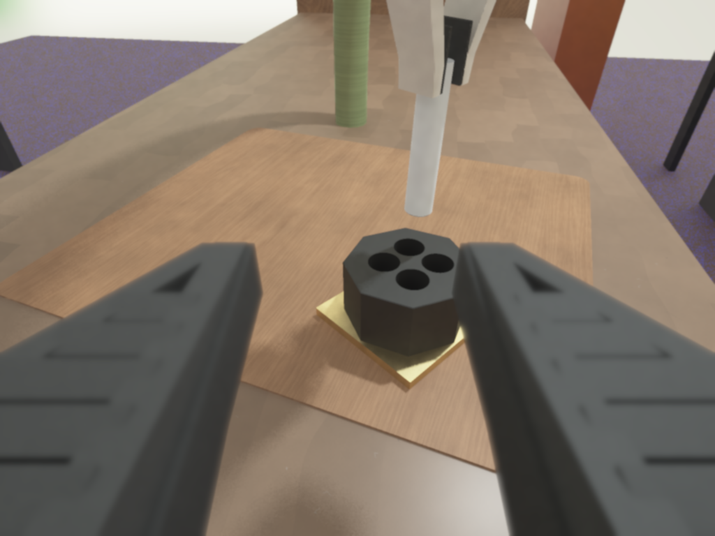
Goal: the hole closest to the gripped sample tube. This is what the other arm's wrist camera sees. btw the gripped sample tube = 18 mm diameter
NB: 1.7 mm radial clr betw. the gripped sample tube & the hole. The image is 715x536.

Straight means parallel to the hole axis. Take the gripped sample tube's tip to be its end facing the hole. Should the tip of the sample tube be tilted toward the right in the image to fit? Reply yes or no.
yes
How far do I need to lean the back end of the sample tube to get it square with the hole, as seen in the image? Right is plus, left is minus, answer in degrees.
-2°
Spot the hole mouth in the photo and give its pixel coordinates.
[409, 247]
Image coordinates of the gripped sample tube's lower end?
[418, 210]
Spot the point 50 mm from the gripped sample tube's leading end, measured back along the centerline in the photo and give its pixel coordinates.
[427, 135]
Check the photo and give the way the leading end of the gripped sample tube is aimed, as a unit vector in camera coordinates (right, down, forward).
[-0.03, 0.81, 0.59]
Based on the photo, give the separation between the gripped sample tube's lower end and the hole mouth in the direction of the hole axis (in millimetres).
28 mm
